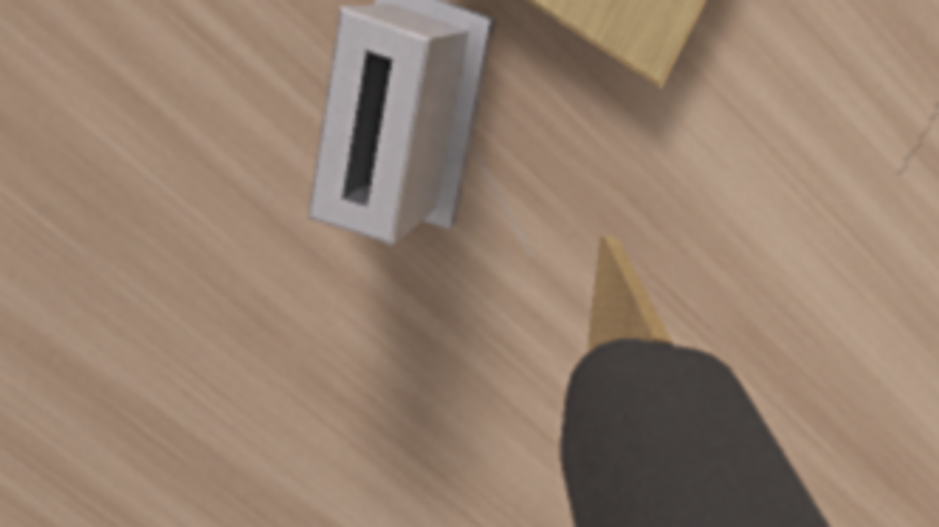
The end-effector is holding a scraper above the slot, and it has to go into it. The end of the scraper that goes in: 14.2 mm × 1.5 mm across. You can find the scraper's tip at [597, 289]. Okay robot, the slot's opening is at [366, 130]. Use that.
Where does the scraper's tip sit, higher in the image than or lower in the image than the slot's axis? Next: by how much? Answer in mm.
16.5 mm lower

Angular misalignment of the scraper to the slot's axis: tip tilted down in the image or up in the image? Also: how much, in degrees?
3 deg up

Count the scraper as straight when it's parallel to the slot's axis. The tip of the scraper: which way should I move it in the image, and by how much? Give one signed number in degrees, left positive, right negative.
-7°

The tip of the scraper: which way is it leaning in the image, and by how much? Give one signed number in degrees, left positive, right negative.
7°

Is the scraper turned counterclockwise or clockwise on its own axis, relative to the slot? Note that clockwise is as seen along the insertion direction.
counterclockwise

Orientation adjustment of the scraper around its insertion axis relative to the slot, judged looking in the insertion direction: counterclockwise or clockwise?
clockwise
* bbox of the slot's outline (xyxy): [341, 49, 393, 207]
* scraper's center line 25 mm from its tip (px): [618, 342]

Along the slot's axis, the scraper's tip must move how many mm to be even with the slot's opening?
Hard to tell from nearly end-on: probably 0 to 7 mm. A look from the side would help.
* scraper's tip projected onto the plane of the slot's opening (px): [598, 284]
